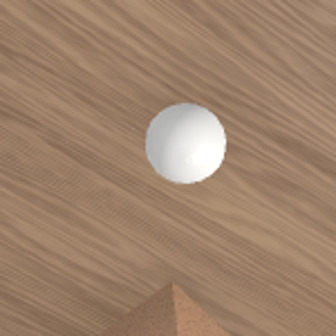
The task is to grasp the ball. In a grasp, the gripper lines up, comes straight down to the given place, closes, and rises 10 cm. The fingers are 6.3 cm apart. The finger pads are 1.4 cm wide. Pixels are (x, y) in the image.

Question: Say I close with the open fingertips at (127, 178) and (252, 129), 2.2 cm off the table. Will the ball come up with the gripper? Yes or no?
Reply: Yes
